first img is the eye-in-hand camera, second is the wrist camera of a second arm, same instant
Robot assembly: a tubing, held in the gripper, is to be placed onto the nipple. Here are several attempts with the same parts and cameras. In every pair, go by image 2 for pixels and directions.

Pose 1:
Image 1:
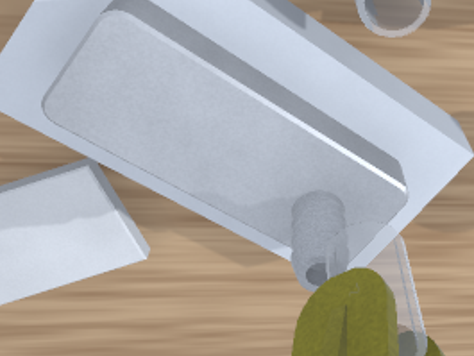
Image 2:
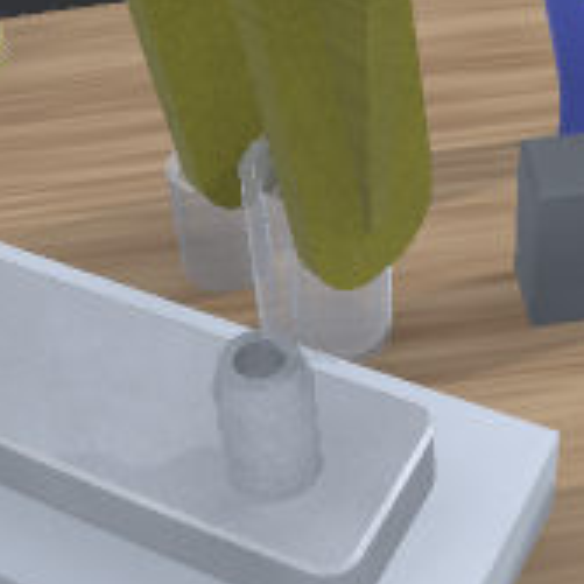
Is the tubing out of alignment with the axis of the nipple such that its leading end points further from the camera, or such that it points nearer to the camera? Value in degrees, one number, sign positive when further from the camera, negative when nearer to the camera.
0
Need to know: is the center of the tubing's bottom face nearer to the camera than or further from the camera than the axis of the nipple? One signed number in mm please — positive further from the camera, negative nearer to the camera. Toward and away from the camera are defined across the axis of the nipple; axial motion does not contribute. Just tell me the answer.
6.5
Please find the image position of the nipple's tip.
[259, 359]
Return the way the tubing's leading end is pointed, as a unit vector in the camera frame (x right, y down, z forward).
[0.08, 0.72, 0.69]

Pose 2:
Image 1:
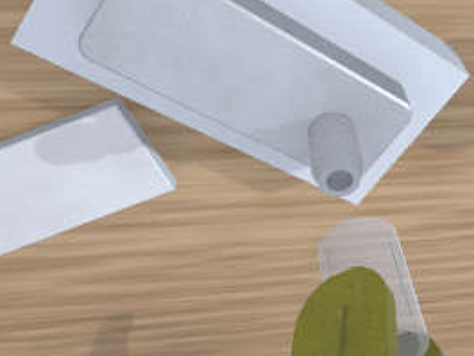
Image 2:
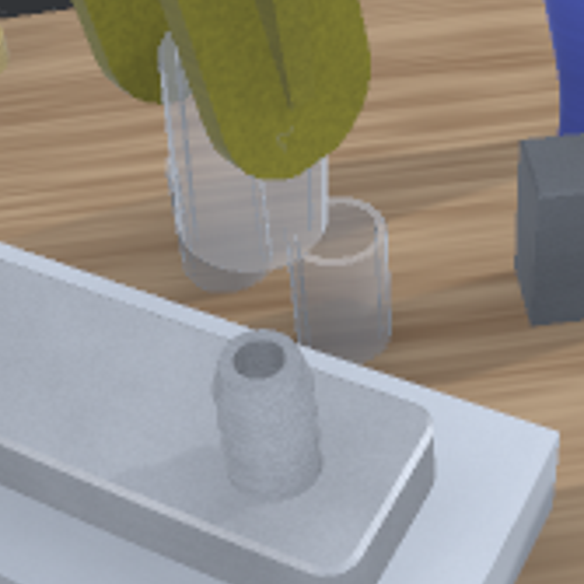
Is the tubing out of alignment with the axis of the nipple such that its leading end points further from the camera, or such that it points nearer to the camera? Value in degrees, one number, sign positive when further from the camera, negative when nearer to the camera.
4
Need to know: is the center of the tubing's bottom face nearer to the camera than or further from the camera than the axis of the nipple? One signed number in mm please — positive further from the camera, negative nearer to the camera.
1.1
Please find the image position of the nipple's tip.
[259, 359]
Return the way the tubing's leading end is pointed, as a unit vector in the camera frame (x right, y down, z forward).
[0.02, 0.67, 0.74]

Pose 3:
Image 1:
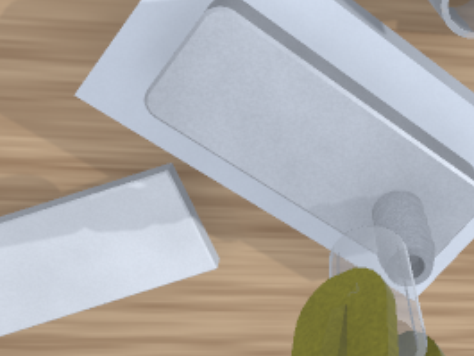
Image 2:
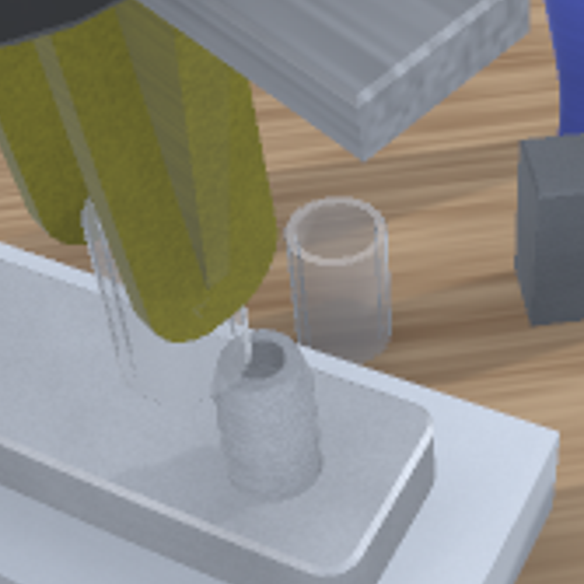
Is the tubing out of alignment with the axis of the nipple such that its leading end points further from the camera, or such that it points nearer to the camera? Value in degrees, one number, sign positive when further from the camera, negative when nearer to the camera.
0
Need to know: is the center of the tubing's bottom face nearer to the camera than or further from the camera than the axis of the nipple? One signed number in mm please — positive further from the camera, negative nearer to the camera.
2.9
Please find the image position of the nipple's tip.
[259, 359]
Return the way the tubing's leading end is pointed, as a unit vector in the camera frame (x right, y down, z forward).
[0.08, 0.72, 0.69]

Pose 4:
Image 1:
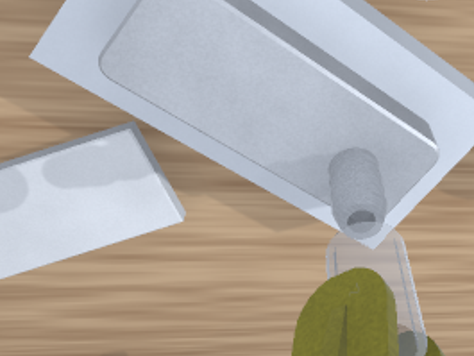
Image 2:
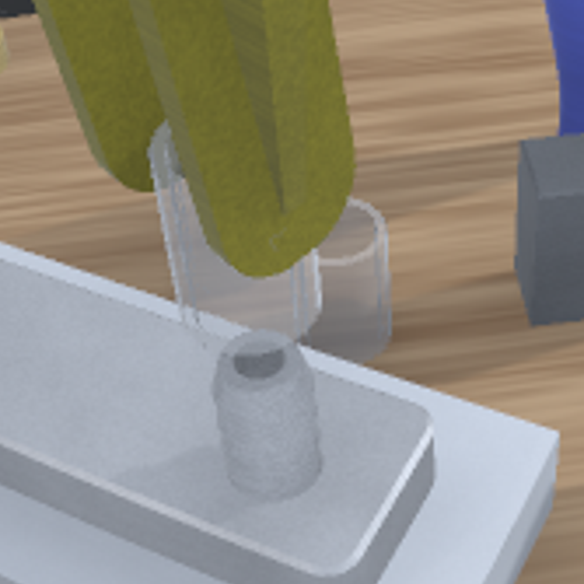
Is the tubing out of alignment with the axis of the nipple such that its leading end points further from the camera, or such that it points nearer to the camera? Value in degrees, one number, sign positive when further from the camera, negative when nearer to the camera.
0
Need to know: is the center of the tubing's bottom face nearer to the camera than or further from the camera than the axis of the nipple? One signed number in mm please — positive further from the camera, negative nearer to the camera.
-0.1
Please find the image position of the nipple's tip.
[259, 359]
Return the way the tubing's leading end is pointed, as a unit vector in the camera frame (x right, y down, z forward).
[0.08, 0.72, 0.69]

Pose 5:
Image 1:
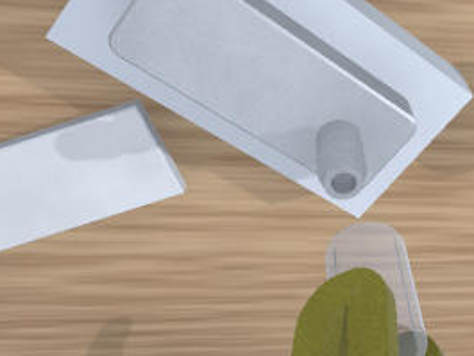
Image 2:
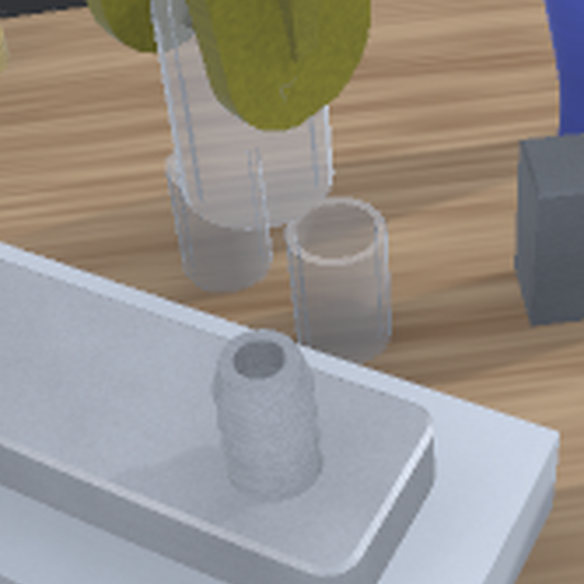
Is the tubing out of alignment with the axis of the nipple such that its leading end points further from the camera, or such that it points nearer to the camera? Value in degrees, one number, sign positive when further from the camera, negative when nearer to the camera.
0
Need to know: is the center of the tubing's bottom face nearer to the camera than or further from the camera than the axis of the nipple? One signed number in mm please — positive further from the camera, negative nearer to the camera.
1.9
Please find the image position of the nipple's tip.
[259, 359]
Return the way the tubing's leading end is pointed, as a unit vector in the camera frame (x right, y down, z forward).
[0.08, 0.72, 0.69]

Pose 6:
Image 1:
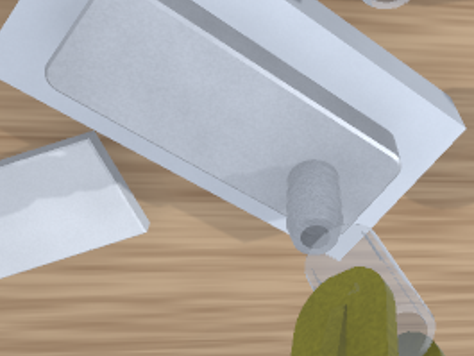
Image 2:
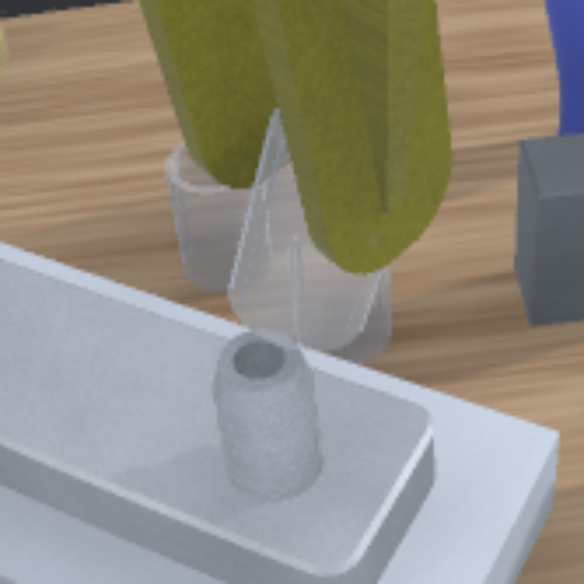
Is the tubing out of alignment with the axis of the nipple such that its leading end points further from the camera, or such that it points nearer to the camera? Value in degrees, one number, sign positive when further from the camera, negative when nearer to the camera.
-4
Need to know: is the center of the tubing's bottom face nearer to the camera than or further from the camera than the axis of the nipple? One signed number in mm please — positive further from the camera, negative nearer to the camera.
1.1
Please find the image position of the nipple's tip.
[259, 359]
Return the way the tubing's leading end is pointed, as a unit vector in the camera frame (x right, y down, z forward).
[-0.22, 0.76, 0.61]
